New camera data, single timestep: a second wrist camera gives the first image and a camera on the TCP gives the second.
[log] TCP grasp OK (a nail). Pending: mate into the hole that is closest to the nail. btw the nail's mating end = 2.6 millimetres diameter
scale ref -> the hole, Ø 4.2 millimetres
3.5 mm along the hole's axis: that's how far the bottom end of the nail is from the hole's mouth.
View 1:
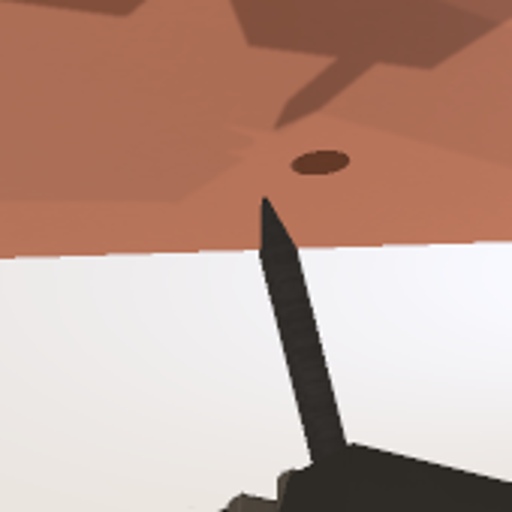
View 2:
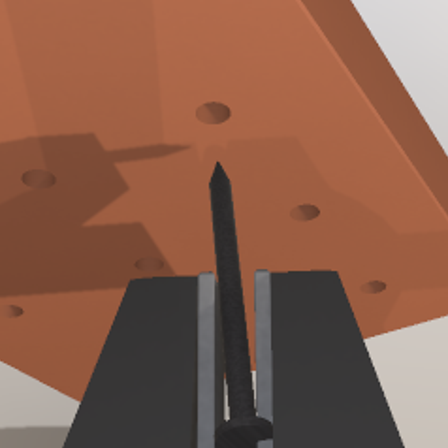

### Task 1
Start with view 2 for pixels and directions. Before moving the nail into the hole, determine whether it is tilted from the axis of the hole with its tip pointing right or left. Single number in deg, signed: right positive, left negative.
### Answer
-2

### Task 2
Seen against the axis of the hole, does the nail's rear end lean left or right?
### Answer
right

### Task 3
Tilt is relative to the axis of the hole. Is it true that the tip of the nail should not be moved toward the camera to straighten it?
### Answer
No

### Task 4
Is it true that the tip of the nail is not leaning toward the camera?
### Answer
Yes

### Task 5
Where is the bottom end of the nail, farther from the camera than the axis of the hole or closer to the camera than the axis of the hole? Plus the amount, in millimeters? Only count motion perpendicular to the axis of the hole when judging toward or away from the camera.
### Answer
5 mm farther

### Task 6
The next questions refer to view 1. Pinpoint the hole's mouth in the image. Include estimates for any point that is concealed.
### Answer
[320, 163]

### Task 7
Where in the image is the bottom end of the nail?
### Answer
[264, 197]

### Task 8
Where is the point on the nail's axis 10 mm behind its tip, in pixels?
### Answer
[300, 340]

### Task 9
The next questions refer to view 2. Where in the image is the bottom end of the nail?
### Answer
[217, 162]

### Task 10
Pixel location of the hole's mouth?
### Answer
[213, 113]

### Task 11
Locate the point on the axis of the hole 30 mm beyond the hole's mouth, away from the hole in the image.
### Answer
[221, 340]

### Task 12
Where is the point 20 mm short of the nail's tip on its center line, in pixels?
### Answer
[230, 286]

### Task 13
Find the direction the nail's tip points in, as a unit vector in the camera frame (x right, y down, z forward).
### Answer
[-0.14, -0.70, 0.70]

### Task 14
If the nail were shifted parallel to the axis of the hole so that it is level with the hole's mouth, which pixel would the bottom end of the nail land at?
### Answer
[217, 140]

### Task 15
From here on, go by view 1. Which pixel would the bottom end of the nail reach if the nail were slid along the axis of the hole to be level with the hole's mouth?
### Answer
[258, 150]

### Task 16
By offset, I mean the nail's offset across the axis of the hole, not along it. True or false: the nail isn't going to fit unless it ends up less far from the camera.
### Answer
False

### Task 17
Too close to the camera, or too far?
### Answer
Too close.
